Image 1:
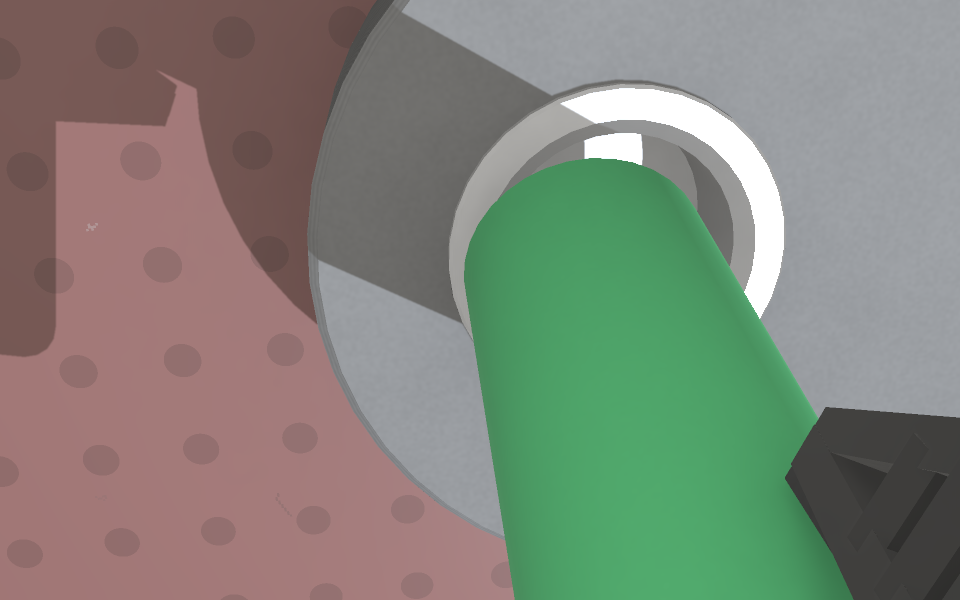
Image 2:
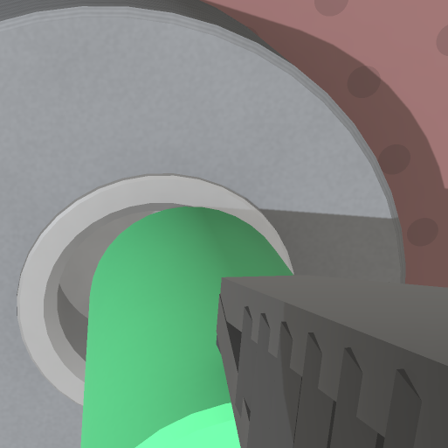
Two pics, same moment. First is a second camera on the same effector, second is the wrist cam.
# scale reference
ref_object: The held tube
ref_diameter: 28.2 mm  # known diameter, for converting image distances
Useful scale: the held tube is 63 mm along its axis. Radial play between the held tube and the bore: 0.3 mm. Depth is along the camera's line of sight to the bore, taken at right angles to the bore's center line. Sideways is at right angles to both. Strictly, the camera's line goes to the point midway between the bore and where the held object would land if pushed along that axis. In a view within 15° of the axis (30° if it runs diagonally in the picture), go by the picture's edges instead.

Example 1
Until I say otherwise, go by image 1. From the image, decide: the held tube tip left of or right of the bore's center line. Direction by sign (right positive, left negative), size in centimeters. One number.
-0.42
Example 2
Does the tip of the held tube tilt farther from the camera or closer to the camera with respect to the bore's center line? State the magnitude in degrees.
10 degrees closer
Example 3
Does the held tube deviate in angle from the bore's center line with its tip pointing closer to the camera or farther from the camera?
Closer
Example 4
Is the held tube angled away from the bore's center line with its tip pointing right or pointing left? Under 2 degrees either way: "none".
Right
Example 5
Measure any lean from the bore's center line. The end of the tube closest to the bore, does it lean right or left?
It leans right.
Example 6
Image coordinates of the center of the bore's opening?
(620, 257)
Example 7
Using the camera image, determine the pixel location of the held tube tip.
(585, 269)
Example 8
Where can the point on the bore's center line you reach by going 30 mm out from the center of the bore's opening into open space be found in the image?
(693, 368)
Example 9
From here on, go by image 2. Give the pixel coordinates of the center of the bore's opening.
(156, 307)
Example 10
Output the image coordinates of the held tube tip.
(189, 304)
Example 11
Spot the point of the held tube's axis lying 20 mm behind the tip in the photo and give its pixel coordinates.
(204, 357)
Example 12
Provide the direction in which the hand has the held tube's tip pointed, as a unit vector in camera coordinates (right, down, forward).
[0.09, -0.19, 0.98]
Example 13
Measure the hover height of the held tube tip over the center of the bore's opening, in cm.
0.29
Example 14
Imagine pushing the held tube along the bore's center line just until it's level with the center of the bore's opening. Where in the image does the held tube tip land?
(185, 294)
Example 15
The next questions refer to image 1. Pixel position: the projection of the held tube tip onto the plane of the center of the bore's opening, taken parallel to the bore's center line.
(580, 260)
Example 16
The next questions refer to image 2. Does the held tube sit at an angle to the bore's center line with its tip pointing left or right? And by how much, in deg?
1 degree right
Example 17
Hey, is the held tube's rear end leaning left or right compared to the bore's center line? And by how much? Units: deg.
1 degree left
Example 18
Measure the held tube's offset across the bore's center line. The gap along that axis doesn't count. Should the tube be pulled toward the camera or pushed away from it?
pushed
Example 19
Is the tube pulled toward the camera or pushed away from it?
pulled
